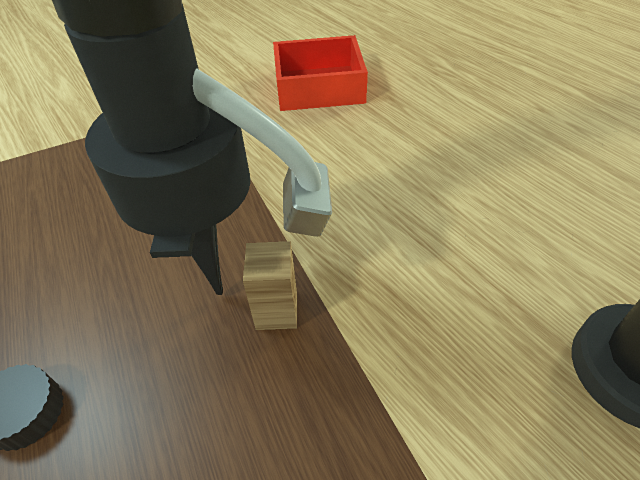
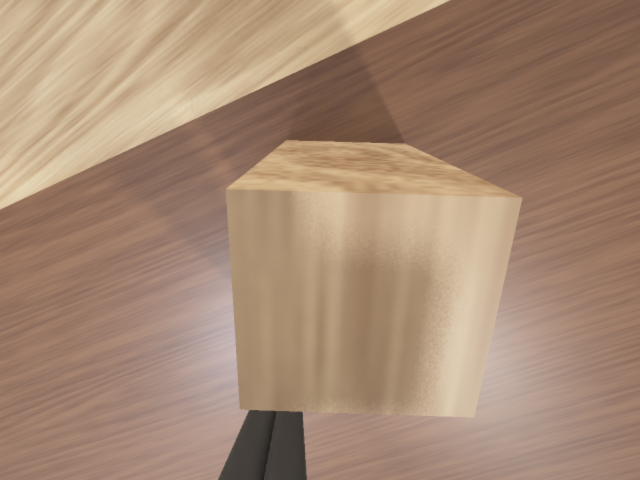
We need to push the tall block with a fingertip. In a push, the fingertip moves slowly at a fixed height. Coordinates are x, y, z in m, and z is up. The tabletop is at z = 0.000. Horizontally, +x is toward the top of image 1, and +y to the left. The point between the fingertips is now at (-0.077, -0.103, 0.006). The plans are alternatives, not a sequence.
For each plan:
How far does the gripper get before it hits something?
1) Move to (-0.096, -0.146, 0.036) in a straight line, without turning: About 0.033 m
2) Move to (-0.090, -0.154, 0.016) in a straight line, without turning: About 0.023 m
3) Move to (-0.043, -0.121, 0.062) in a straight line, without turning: All the way
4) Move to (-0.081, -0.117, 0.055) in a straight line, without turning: All the way
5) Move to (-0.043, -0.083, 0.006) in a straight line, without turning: All the way
